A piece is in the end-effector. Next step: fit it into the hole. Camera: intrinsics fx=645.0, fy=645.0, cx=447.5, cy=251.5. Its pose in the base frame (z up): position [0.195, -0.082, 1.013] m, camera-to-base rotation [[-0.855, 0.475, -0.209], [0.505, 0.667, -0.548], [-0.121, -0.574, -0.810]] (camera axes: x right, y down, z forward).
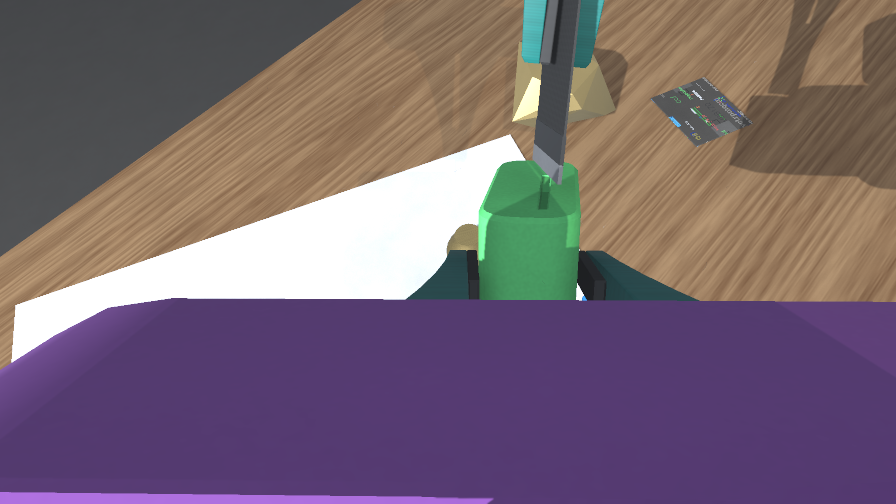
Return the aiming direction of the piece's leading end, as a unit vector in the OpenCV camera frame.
[-0.05, 0.94, 0.32]
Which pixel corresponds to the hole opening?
(544, 190)
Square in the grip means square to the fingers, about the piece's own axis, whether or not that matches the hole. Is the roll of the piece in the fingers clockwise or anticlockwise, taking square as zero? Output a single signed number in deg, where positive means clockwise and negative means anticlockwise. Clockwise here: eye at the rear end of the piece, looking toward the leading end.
-13
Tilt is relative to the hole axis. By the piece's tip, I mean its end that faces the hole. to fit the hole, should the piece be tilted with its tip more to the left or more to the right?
right
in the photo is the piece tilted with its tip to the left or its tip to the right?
left
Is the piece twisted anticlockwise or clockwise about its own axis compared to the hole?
anticlockwise
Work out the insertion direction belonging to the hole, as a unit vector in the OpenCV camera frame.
[0.02, 0.94, 0.34]
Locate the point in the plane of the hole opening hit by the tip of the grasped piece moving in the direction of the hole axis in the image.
(545, 179)
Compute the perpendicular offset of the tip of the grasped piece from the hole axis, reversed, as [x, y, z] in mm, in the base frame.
[4.7, 6.4, 5.6]
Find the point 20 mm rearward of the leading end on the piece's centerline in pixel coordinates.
(554, 80)
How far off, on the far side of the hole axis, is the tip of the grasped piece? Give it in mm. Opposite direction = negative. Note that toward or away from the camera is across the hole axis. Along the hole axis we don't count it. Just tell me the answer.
9.7
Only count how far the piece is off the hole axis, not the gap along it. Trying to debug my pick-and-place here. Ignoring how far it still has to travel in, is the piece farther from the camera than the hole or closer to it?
Farther
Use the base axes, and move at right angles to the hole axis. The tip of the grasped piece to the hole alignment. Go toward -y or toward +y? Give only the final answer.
+y
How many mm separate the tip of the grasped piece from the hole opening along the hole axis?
2.1 mm
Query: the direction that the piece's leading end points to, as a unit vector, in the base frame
[0.43, 0.43, -0.80]
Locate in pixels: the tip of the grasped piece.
(545, 170)
